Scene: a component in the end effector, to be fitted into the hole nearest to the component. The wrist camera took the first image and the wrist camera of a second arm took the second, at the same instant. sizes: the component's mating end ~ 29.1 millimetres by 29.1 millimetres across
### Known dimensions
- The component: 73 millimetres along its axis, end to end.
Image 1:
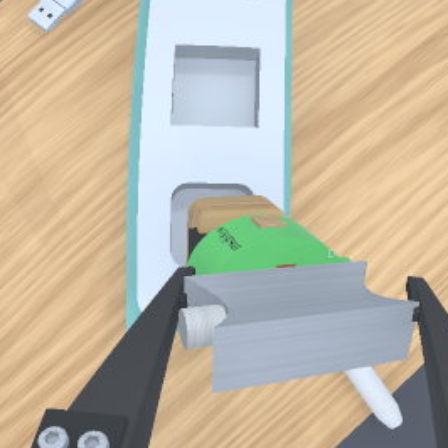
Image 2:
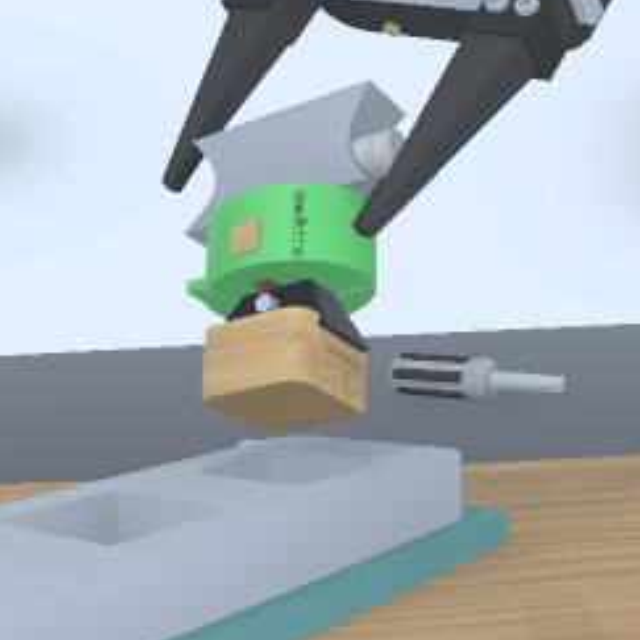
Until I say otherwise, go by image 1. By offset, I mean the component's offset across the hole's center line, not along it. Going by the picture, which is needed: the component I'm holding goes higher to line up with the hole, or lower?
higher
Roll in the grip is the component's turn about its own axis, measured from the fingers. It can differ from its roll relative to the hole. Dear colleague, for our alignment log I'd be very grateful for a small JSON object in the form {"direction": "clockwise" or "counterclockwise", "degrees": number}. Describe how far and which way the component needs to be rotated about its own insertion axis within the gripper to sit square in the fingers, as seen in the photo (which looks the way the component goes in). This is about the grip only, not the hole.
{"direction": "counterclockwise", "degrees": 4}
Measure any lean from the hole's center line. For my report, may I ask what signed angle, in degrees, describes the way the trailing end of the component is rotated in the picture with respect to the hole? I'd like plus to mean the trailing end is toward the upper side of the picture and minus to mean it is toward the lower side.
-24°
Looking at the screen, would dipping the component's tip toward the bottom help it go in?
Yes
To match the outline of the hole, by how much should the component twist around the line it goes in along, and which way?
Clockwise, 2°.
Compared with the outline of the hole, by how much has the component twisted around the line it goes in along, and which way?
Anticlockwise, 2°.
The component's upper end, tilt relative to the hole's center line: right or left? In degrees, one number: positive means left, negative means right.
-13
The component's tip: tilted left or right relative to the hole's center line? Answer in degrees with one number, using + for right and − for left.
-13
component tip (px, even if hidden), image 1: (227, 236)
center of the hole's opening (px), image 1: (212, 224)
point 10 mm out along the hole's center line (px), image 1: (214, 222)
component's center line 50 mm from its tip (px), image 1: (284, 302)
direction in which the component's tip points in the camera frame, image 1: [-0.41, -0.45, 0.79]
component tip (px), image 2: (283, 408)
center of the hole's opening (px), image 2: (287, 466)
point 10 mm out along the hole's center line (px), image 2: (286, 420)
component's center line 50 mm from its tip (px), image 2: (292, 208)
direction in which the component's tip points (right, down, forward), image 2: [-0.02, 0.93, -0.36]
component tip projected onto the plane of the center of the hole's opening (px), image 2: (285, 460)
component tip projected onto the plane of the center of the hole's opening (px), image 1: (225, 238)
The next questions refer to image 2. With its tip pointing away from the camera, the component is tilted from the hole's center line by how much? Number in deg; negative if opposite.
-28
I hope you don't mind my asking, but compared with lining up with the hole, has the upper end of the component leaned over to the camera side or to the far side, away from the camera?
Far side
